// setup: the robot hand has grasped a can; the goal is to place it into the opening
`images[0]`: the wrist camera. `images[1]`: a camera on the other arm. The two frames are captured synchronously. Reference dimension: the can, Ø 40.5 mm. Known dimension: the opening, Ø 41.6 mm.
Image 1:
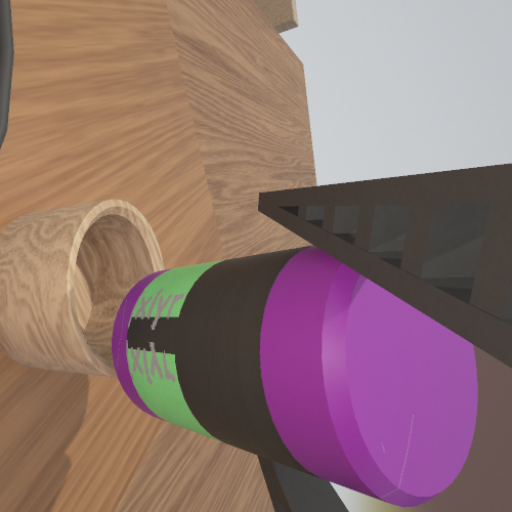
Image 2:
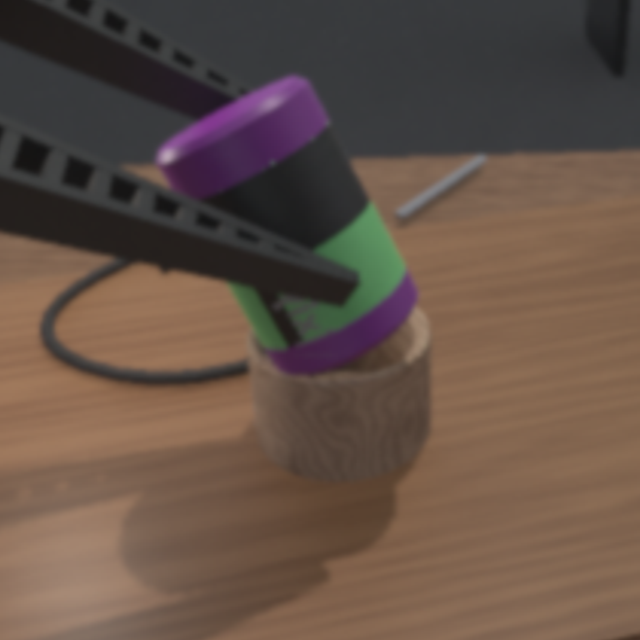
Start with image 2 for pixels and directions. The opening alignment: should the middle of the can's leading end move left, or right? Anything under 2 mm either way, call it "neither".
Left
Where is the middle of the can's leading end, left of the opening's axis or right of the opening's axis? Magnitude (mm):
3 mm right
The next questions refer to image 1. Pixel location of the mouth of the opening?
[125, 286]
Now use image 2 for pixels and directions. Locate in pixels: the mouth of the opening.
[338, 331]
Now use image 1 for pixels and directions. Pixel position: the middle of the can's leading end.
[171, 341]
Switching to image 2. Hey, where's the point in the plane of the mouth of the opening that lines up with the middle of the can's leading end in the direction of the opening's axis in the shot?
[351, 366]
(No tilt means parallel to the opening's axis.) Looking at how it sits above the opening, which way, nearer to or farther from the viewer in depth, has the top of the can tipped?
Away from the viewer
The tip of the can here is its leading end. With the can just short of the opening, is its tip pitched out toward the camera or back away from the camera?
Out toward the camera
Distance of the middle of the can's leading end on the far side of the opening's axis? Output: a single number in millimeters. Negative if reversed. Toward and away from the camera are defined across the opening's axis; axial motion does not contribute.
-17
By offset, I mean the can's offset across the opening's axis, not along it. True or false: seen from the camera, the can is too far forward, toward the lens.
True
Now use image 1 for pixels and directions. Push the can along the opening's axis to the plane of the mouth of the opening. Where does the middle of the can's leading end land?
[141, 340]
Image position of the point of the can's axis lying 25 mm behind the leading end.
[236, 347]
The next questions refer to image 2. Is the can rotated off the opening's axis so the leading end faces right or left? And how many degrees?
24.7° right
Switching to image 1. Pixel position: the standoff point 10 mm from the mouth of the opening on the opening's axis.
[156, 285]
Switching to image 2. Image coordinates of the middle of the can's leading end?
[349, 333]
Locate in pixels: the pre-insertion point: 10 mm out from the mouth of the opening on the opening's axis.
[336, 299]
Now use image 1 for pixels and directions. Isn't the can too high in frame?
No
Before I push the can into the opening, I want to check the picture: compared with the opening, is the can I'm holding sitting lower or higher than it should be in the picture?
lower
